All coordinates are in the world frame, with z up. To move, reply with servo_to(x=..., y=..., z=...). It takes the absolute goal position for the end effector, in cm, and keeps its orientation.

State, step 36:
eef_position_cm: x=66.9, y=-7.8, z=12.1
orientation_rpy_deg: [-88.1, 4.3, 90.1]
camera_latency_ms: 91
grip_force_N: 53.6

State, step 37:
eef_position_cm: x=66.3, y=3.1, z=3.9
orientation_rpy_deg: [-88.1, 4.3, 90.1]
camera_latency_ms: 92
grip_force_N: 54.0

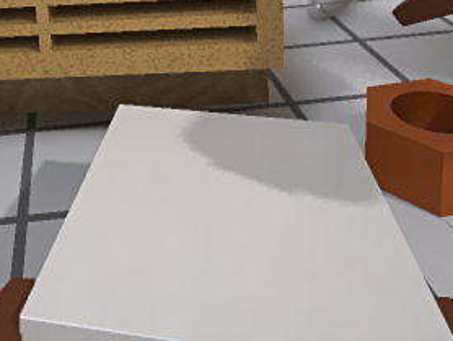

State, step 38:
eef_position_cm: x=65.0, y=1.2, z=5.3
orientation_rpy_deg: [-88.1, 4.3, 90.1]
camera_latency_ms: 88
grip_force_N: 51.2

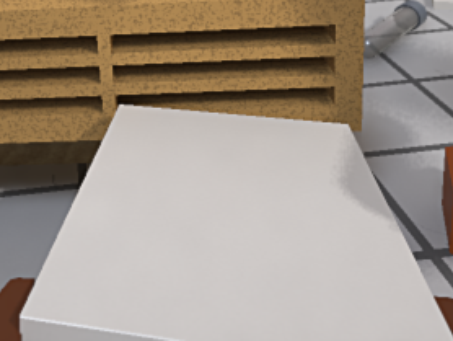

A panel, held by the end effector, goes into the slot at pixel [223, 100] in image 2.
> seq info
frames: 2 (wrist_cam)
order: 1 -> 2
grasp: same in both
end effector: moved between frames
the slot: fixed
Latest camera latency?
88 ms
